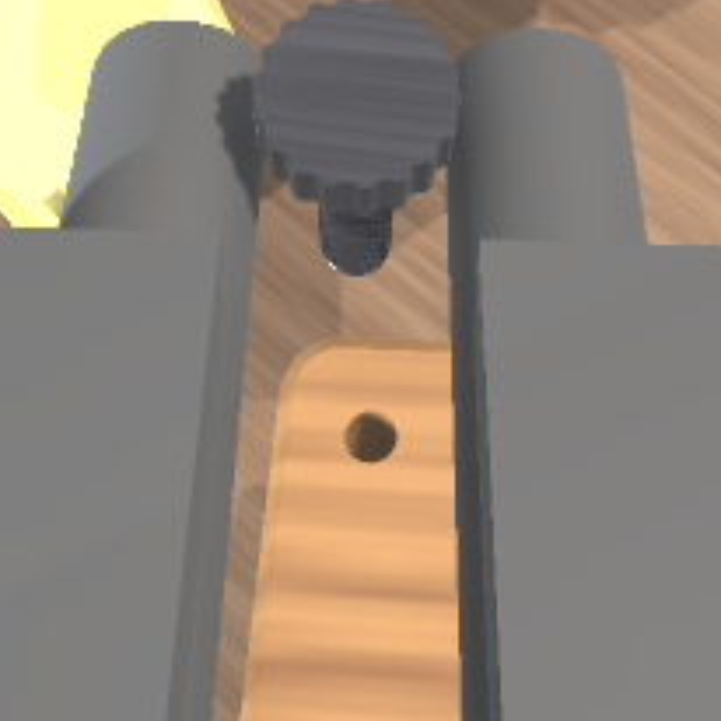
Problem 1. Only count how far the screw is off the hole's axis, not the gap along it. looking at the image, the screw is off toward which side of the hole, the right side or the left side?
the right side
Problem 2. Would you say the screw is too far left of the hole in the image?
No
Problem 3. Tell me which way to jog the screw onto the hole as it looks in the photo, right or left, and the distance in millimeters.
Left, 4.3 millimeters
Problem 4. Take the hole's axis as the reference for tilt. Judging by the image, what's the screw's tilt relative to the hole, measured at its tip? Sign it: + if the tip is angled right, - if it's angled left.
-5.8°
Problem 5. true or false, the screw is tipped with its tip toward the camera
false
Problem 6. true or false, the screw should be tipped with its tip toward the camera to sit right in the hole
true
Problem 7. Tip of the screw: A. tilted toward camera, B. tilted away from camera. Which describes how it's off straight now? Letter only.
B
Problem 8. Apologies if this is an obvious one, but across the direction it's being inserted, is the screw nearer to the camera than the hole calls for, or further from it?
nearer
